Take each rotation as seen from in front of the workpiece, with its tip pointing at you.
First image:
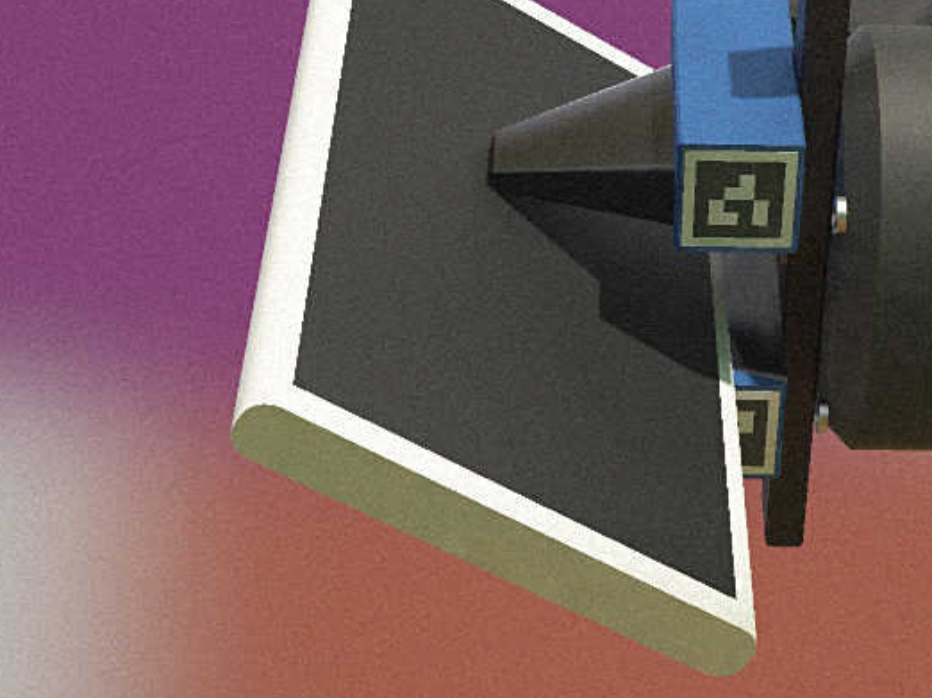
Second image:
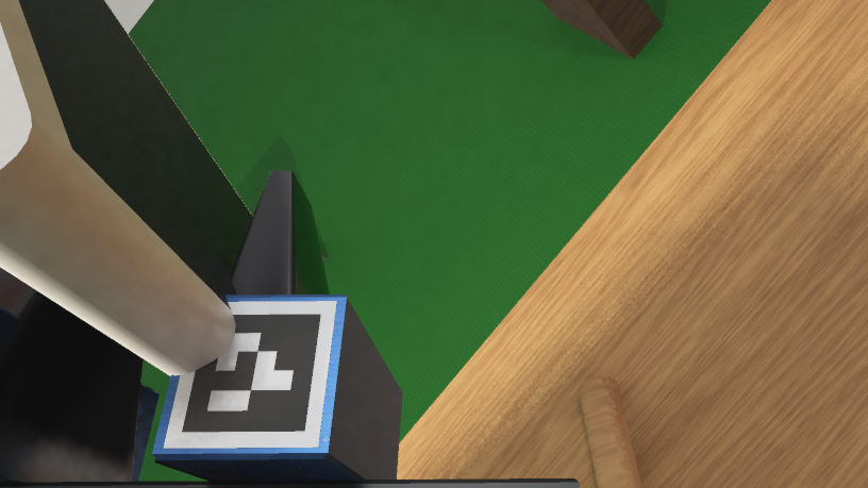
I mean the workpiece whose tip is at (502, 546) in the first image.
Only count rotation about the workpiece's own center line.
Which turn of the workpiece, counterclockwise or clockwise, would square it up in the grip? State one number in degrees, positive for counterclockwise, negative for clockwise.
32
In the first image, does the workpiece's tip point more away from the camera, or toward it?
toward
